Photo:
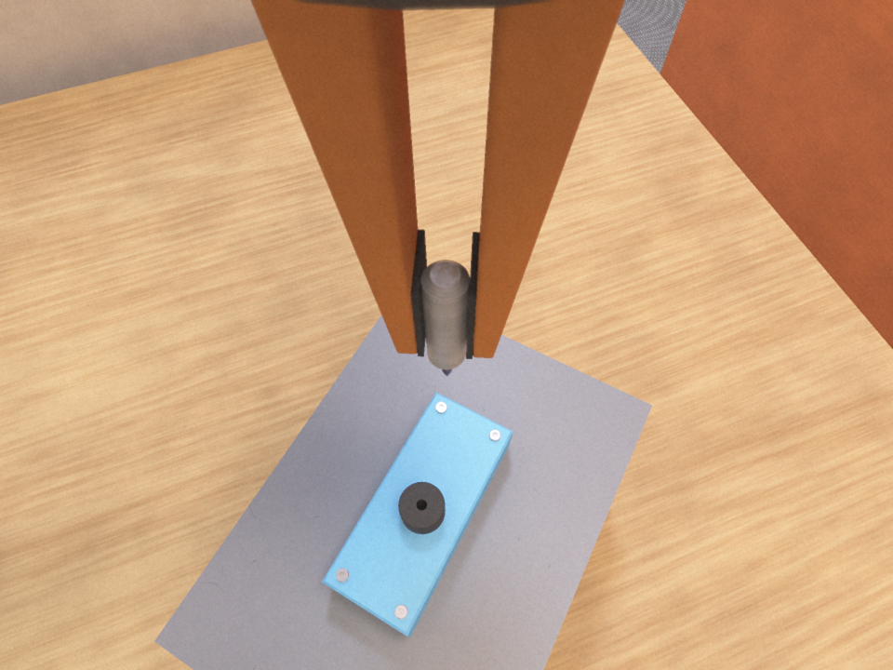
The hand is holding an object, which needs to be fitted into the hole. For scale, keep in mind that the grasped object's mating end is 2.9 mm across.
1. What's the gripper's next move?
Shift the object 12 mm left and 24 mm towards the camera. Then push it straight in.
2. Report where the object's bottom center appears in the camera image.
(447, 375)
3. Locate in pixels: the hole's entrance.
(421, 504)
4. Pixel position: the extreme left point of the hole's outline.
(416, 505)
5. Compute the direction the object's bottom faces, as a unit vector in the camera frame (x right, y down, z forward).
[0.01, 0.47, 0.88]
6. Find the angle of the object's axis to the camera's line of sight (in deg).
24°
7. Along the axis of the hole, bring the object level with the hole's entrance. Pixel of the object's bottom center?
(448, 438)
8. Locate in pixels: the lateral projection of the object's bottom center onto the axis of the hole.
(412, 459)
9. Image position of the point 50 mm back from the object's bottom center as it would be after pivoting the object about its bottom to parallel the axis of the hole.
(445, 279)
